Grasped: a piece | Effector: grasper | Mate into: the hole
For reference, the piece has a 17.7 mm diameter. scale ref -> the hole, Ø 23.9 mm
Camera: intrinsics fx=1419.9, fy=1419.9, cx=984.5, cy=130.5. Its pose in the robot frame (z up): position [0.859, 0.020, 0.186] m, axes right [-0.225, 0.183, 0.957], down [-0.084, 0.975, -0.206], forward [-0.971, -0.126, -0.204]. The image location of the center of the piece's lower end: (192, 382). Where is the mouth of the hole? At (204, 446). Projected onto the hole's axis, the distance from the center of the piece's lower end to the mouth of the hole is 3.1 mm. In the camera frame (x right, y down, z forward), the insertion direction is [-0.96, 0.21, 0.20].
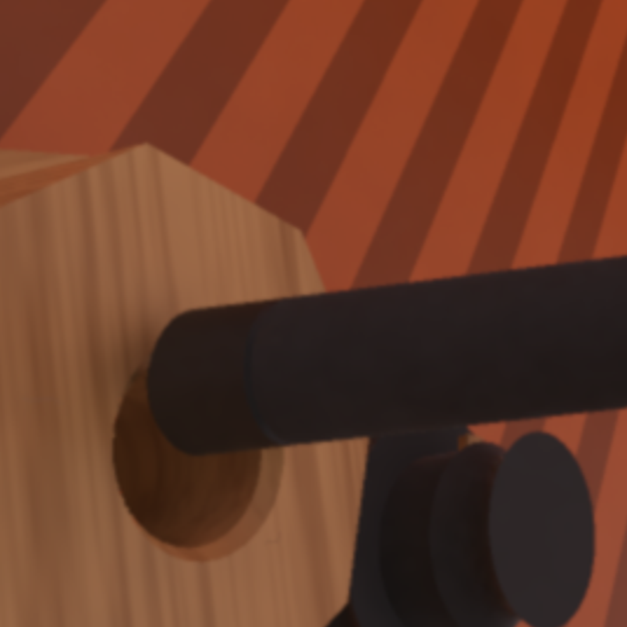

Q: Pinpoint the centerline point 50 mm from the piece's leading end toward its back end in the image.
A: (585, 336)
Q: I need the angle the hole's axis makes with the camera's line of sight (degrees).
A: 48 degrees
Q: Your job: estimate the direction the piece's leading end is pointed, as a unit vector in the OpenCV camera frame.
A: [-0.99, 0.13, 0.11]
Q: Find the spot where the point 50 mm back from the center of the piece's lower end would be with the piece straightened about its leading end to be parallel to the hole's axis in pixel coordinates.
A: (562, 307)
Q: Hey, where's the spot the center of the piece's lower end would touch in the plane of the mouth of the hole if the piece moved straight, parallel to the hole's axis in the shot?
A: (171, 386)
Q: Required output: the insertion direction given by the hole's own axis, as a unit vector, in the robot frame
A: [0.00, 0.00, -1.00]
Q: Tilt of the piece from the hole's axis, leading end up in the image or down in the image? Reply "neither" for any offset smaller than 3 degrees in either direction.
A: up
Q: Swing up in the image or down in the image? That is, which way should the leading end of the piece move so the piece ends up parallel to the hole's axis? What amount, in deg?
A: down, 4 degrees
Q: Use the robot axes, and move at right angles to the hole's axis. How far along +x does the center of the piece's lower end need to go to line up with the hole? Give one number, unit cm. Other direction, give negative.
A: -0.4
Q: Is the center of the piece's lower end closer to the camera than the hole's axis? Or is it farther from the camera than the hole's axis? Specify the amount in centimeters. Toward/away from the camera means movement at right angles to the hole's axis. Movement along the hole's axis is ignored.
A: closer, 0.4 cm
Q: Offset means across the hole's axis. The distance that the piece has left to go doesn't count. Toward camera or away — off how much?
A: 4 mm toward the camera.
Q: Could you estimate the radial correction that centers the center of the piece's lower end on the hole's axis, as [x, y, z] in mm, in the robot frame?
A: [-4.2, 7.8, 0.0]
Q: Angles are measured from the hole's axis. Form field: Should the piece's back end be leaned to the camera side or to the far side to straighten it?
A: The back end should be leaned 6° to the camera side.
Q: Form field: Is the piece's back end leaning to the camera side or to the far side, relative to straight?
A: The back end leans 6° to the far side.
